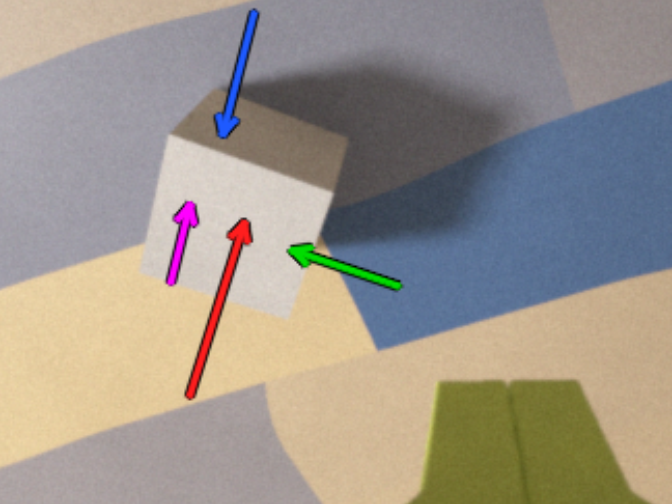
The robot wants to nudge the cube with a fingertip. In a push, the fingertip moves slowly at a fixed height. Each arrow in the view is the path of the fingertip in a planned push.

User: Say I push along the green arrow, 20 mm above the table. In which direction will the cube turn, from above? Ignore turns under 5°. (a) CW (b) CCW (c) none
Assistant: a

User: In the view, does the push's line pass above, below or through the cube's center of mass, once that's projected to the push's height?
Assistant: Below it

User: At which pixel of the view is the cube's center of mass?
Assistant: (250, 201)

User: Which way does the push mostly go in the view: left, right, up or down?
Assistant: left

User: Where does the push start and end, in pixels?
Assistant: From (397, 285) to (292, 250)
